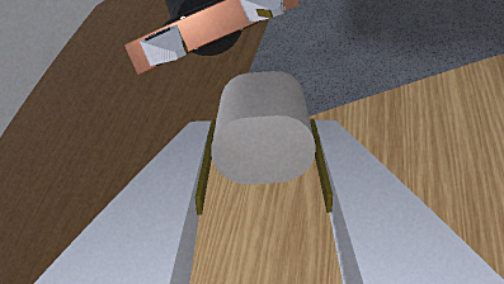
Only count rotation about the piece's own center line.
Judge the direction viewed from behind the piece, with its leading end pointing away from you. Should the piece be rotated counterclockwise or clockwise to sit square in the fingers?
clockwise
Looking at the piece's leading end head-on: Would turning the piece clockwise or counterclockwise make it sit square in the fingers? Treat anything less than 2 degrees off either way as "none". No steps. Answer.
counterclockwise
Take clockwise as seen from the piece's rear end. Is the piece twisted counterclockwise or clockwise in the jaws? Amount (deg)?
4 degrees counterclockwise
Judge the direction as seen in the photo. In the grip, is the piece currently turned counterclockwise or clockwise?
counterclockwise
